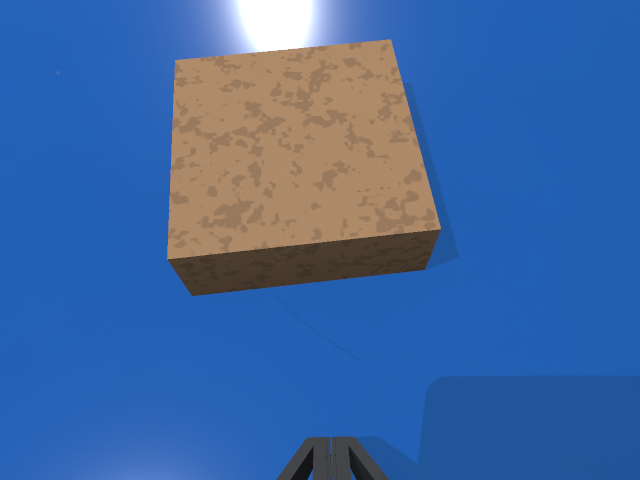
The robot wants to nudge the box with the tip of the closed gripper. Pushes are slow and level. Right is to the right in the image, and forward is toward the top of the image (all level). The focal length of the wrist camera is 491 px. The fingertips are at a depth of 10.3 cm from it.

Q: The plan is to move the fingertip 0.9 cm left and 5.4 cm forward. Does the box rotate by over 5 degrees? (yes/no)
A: no

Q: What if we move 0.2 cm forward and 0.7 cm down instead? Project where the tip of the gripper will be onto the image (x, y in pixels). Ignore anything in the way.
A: (330, 439)
